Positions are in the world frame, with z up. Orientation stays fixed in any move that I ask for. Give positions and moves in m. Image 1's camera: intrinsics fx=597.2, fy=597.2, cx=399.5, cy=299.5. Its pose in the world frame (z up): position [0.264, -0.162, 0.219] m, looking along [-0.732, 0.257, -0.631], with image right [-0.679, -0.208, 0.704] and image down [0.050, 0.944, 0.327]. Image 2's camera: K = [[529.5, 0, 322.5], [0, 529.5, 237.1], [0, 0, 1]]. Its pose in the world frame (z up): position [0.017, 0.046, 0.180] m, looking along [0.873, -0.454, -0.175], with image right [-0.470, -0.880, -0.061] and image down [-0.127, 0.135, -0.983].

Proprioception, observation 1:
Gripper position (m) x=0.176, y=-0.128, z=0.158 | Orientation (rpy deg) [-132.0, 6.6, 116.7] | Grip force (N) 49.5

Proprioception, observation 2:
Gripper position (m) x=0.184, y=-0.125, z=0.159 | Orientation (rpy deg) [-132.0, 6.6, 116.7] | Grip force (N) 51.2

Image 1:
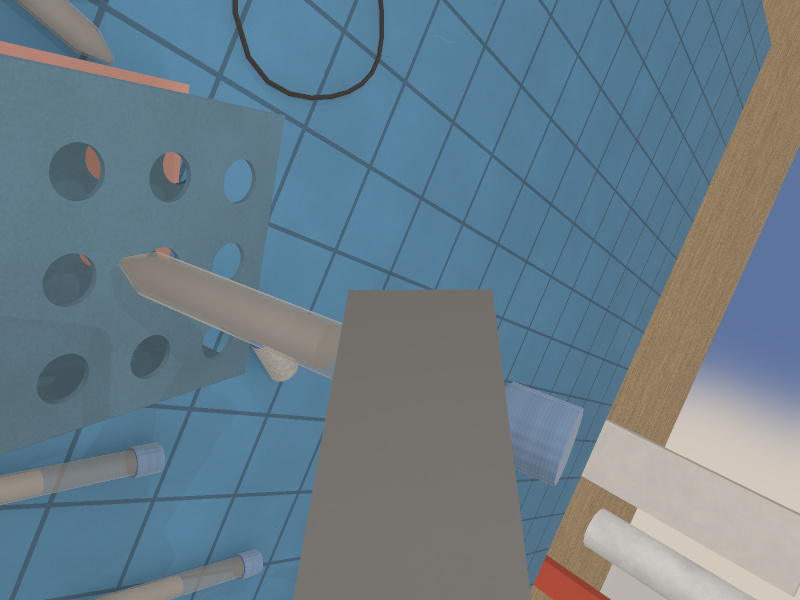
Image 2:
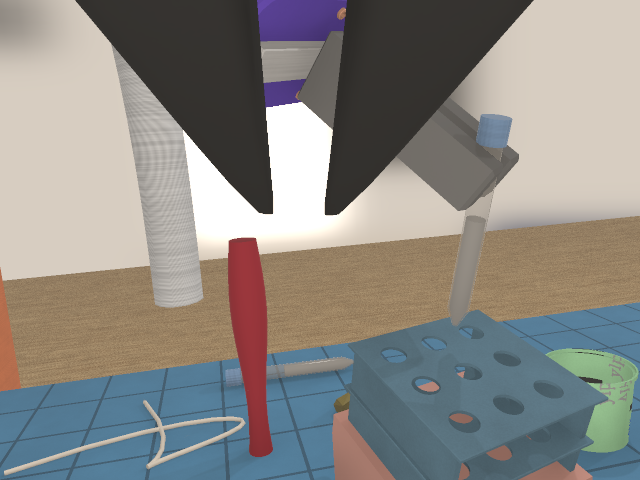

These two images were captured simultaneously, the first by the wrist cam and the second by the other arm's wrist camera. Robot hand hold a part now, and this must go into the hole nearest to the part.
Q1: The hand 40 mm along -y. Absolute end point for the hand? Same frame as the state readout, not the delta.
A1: x=0.184, y=-0.165, z=0.159
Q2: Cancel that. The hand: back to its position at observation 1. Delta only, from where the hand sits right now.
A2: x=-0.008, y=-0.003, z=-0.001
